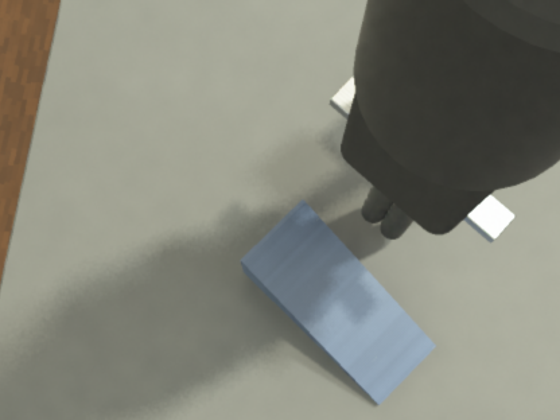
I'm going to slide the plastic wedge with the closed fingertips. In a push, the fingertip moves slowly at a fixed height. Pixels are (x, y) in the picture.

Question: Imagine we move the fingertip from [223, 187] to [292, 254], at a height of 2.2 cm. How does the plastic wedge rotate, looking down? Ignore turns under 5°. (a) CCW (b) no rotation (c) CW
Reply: b
